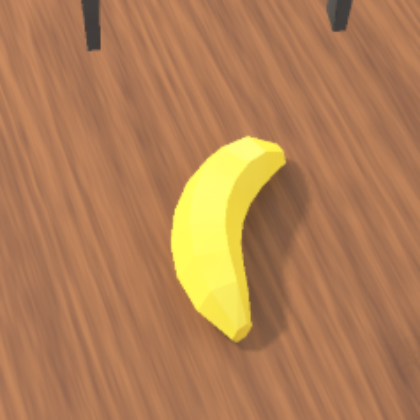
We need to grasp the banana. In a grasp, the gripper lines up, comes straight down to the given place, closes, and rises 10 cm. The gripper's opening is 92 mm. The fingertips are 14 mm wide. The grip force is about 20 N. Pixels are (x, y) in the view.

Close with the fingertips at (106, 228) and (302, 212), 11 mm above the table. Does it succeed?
Yes
